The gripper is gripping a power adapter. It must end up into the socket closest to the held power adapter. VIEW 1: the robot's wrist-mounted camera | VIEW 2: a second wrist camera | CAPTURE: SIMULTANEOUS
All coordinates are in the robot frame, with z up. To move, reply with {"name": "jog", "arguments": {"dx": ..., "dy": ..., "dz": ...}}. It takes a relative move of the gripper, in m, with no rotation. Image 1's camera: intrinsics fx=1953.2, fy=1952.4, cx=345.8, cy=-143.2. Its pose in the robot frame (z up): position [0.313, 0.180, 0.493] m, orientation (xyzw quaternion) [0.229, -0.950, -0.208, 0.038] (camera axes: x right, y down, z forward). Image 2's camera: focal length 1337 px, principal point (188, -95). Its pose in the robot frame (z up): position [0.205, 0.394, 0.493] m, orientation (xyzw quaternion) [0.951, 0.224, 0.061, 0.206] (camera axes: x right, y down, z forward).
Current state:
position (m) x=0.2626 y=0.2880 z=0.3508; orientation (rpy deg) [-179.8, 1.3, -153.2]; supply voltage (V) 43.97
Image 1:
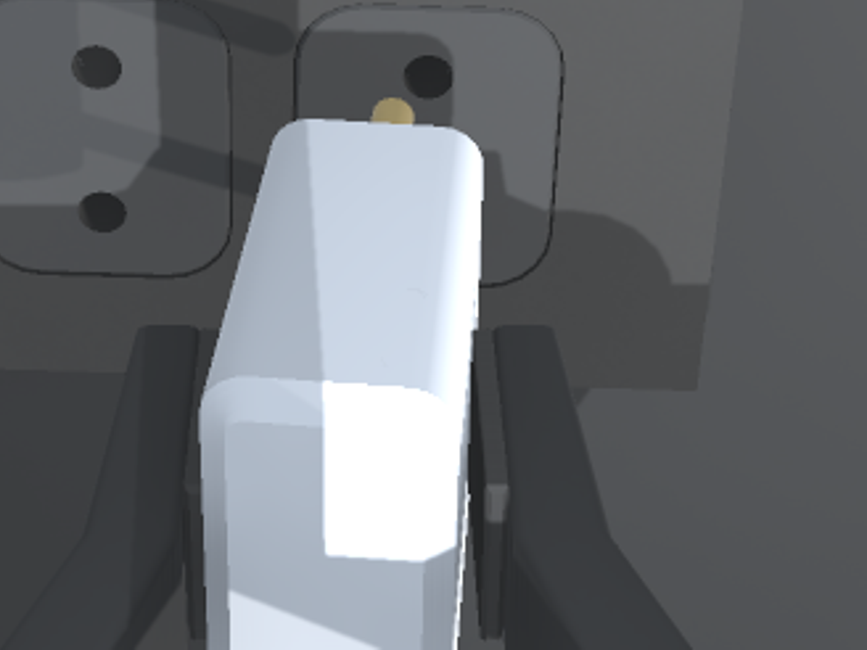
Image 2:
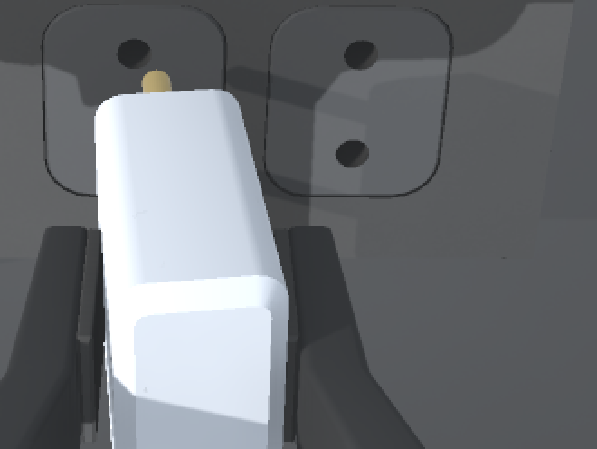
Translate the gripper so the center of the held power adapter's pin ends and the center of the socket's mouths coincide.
{"name": "jog", "arguments": {"dx": -0.0032, "dy": -0.0016, "dz": -0.0077}}
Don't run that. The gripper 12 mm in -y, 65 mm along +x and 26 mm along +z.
{"name": "jog", "arguments": {"dx": 0.0650, "dy": -0.0120, "dz": 0.0260}}
